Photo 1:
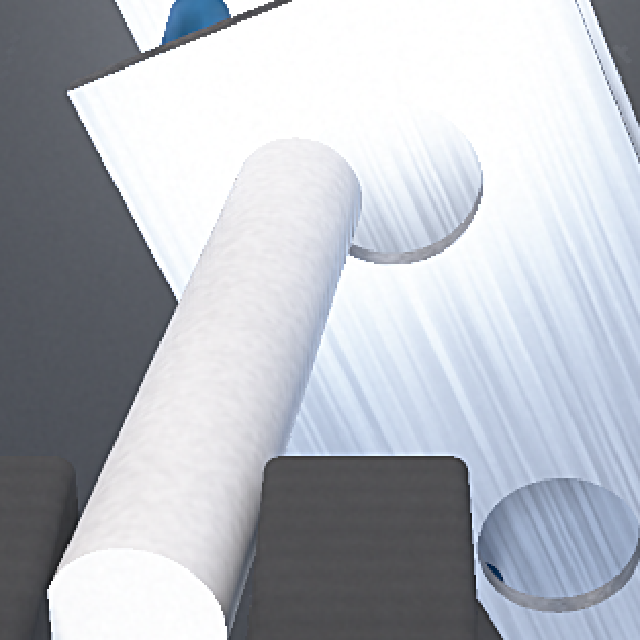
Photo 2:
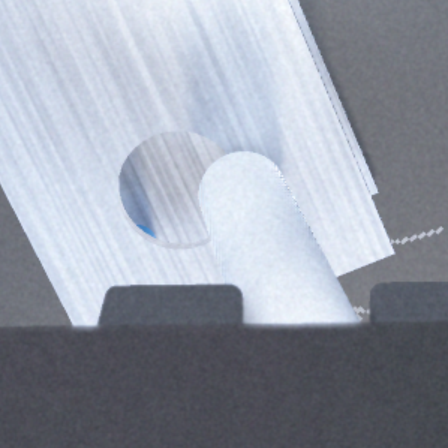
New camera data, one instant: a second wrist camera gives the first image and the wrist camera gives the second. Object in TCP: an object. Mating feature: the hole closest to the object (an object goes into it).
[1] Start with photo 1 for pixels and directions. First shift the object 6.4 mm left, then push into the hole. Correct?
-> No. That move goes the wrong way. Swing the object's back end 7° right, pivoting on its tip. Shift the object 6.4 mm right. Then slide it straight in.
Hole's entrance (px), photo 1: (392, 185)
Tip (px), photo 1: (300, 190)
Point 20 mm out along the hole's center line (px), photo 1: (393, 325)
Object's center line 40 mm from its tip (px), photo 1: (173, 522)
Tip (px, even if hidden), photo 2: (241, 191)
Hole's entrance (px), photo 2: (178, 191)
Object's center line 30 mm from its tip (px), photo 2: (284, 293)
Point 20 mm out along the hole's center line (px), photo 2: (168, 255)
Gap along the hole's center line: 0.7 mm
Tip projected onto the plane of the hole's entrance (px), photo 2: (241, 189)
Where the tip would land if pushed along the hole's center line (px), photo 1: (300, 186)
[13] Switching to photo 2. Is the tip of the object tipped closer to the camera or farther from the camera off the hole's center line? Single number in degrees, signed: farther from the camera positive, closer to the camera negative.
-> +1
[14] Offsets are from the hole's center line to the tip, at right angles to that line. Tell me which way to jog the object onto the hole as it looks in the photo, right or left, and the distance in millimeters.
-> Left, 6.4 millimeters
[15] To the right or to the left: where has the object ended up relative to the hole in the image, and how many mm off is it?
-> To the right, 6.4 mm
